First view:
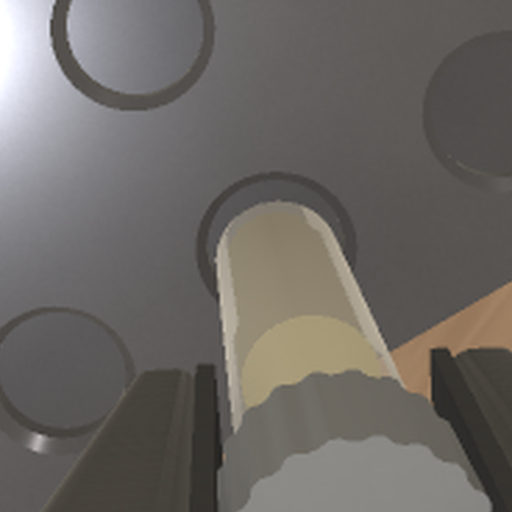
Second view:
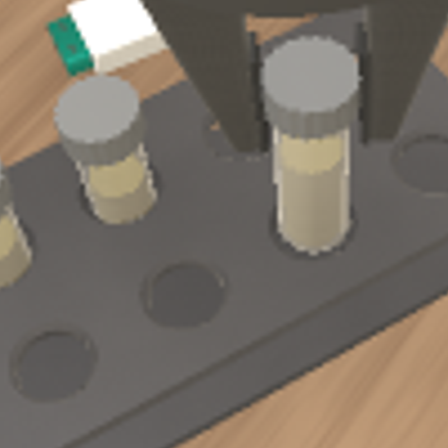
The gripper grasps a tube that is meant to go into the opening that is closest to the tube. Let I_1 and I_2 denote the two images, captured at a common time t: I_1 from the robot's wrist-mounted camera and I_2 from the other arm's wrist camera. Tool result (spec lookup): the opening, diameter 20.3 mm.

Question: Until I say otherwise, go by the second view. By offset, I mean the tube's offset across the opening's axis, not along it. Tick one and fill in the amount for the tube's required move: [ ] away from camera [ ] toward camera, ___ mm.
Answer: Away from camera, 0.9 mm
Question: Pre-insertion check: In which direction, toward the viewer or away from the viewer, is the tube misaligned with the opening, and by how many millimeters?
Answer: Toward the viewer, 0.9 mm
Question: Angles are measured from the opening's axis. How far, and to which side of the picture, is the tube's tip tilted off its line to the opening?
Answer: 2° to the left
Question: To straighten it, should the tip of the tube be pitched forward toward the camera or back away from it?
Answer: The tip should be pitched forward toward the camera.
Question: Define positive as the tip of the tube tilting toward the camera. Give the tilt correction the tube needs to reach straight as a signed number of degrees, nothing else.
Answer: 2
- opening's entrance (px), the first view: [276, 250]
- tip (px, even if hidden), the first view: [277, 257]
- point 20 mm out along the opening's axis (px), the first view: [286, 307]
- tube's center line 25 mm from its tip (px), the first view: [299, 339]
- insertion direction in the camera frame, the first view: [0.02, -0.11, 0.99]
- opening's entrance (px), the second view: [312, 223]
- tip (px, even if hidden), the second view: [313, 225]
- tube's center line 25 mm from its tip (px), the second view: [312, 170]
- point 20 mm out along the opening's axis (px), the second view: [308, 178]
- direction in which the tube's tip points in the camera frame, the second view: [-0.08, 0.57, 0.82]
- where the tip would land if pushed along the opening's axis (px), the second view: [313, 226]
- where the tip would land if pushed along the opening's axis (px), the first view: [276, 256]
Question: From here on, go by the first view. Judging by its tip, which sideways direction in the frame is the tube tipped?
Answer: Left
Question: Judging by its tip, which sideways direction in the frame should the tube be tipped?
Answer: Right
